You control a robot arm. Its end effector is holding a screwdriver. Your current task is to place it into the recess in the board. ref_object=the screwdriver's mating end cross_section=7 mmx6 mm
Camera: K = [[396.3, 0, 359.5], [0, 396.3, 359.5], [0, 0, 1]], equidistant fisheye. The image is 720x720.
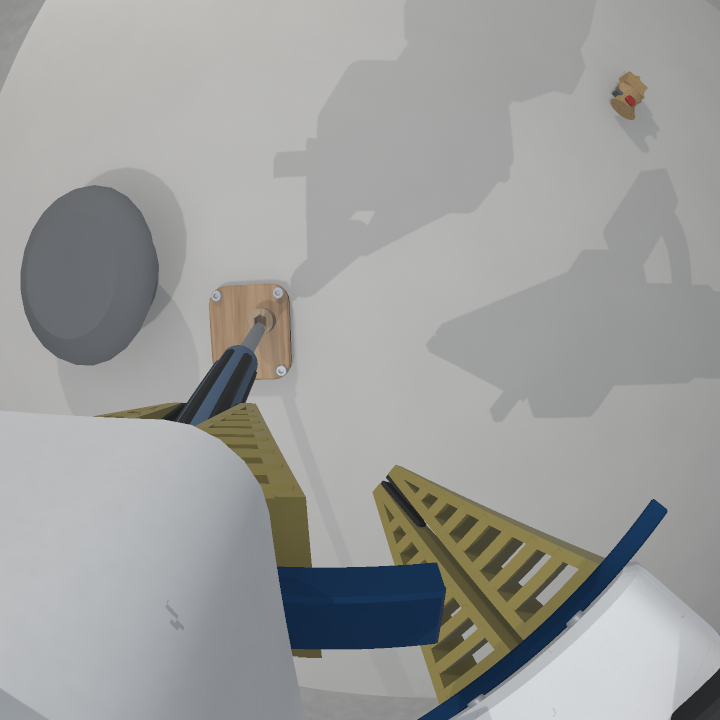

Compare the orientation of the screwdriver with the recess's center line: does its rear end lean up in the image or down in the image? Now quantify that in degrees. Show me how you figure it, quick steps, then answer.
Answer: Leading end at (259, 328)
50 mm back along its center line: (240, 360)
If it were straight, that would be at (232, 340)
The difference has a component of 21.1 px down in the image
At about 2.41 px/mm, that's 21.1 / 2.41 = 8.8 mm
Its rear end leans asin(8.8 / 50) = 10° that way, so its leading end points up in the image
So: down, 10°
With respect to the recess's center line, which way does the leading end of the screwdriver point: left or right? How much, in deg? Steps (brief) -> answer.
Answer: Leading end at (259, 328)
50 mm back along its center line: (240, 360)
If it were straight, that would be at (232, 340)
The difference has a component of 6.1 px right
At about 2.31 px/mm, that's 6.1 / 2.31 = 2.6 mm
Its rear end leans asin(2.6 / 50) = 3° that way, so its leading end points left
So: left, 3°
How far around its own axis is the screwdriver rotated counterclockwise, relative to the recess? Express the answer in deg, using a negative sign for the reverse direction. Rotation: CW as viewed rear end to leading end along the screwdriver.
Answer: 4
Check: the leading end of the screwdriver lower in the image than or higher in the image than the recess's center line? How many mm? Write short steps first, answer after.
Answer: Leading end at (259, 328), recess at (260, 321)
Gap along the axis ≈ 2.1 mm
Pushed straight in, it lands at (260, 327)
Its miss has a component of 6.2 px down in the image
Scale that way ≈ 1.86 px/mm
Offset = 6.2 / 1.86 = 3.3 mm
So: lower, 3.3 mm
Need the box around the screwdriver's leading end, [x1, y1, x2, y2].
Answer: [254, 323, 264, 333]
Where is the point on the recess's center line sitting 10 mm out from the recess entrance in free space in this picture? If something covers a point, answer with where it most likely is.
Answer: (255, 323)
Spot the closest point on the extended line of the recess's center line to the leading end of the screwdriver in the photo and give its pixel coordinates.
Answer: (259, 322)
